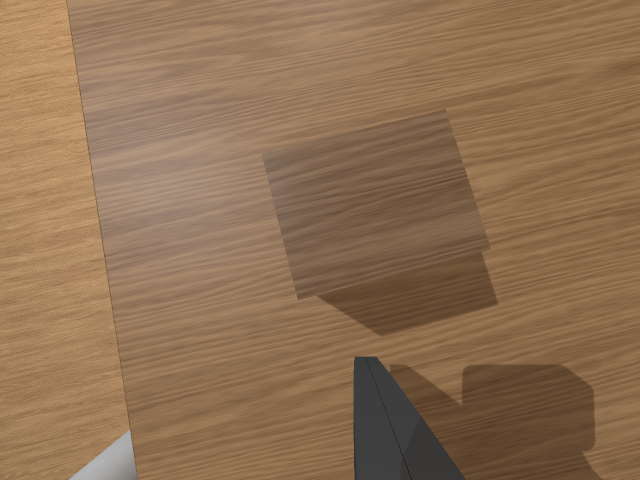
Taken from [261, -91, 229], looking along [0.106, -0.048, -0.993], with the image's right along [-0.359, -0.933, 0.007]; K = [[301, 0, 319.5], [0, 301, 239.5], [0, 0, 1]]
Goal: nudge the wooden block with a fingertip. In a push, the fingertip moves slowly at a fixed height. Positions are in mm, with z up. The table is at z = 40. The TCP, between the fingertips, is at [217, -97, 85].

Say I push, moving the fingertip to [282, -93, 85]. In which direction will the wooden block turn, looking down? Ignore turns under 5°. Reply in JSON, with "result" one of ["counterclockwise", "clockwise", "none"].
{"result": "clockwise"}

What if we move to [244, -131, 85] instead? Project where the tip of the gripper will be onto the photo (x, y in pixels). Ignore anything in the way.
[408, 278]
